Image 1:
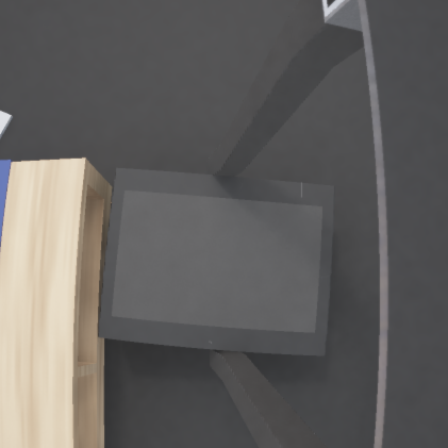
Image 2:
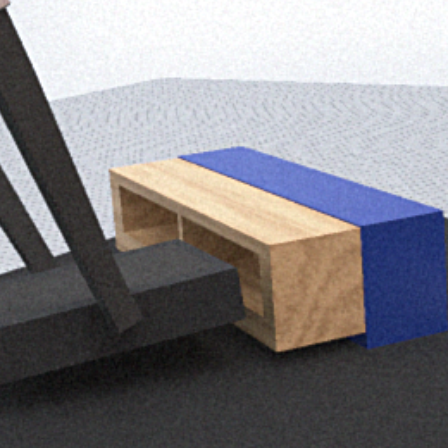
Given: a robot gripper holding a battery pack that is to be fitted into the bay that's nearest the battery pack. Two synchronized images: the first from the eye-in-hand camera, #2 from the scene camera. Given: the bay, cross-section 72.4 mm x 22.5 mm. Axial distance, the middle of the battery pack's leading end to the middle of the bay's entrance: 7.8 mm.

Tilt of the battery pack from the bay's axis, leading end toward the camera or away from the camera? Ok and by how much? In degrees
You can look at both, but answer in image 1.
toward, 4°
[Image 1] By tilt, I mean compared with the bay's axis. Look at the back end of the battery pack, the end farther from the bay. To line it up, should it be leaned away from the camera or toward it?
Toward it
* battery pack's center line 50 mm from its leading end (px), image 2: (77,309)
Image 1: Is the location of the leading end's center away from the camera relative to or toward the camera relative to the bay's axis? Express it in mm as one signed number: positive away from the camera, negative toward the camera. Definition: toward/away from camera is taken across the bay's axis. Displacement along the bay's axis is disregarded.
2.4
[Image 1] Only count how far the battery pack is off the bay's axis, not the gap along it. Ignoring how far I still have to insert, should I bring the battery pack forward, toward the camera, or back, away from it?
I should bring it forward.
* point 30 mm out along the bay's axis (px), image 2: (143,277)
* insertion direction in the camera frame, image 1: [-1.00, 0.01, 0.05]
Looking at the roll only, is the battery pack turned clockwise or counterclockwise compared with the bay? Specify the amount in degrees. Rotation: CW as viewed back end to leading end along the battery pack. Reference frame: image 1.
counterclockwise, 4°
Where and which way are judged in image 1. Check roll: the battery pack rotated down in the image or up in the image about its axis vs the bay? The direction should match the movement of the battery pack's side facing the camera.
down
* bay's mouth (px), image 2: (219,262)
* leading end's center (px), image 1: (110,253)
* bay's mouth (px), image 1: (90,276)
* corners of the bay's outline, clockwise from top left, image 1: (87,183), (104,199), (96,362), (77,366)
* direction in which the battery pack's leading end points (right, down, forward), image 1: [-1.00, -0.08, -0.01]
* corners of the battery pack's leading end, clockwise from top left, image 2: (179,239), (237,268), (246,316), (187,281)
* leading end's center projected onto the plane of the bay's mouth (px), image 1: (92,253)
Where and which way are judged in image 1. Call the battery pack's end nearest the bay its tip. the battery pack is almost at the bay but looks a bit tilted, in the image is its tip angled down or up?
its tip is angled up.
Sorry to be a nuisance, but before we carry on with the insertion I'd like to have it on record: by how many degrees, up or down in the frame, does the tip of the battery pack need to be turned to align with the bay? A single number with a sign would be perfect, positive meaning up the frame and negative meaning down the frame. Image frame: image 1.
-5°
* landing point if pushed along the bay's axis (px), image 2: (230,271)
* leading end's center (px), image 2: (210,275)
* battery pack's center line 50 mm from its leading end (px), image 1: (231,264)
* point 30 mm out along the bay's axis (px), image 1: (161,278)
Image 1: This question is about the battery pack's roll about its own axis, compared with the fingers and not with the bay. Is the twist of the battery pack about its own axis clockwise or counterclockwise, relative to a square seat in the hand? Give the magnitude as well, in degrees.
clockwise, 5°
